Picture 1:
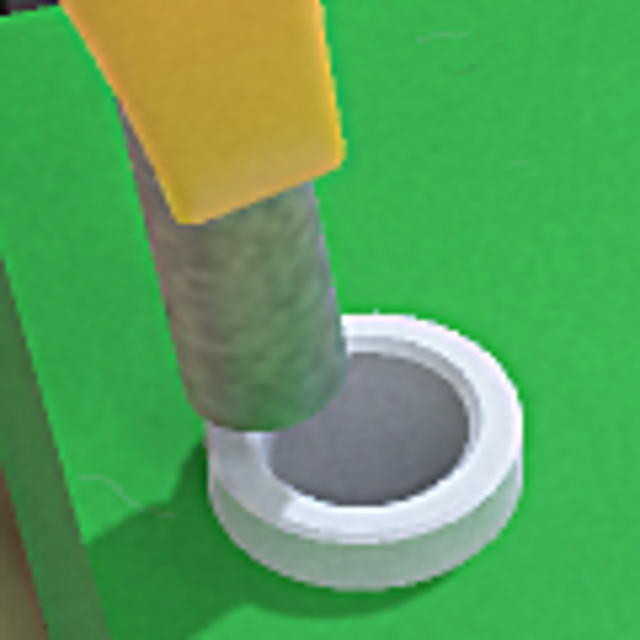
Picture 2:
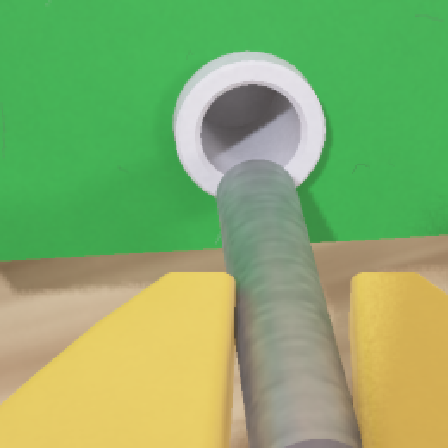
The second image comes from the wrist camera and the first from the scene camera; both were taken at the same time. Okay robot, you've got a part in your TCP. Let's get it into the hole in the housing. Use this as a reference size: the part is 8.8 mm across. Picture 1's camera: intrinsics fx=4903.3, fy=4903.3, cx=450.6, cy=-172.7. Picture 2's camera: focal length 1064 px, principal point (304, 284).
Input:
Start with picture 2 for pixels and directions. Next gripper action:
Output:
Swing the part's back end 3.8° to the right and 5.1° toward the viewer, pivoting on its tip. Move the part 2 mm to the right and 5 mm toward the viewer. Then push it straight in.
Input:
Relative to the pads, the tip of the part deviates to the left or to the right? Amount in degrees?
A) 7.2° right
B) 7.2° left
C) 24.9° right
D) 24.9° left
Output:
B
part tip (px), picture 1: (266, 371)
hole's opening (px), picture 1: (363, 420)
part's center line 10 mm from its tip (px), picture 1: (235, 233)
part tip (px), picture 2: (256, 195)
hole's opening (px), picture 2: (251, 135)
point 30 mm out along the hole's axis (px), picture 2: (296, 255)
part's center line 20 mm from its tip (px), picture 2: (276, 299)
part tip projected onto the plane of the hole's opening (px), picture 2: (250, 178)
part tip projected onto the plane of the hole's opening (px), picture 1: (270, 437)
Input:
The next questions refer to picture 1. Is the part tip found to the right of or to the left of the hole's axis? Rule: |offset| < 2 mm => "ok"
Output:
left
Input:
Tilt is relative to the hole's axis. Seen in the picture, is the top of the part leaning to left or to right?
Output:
left
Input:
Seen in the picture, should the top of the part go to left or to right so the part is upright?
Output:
right
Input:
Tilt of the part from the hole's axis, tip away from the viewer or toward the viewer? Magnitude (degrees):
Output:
0.8° toward
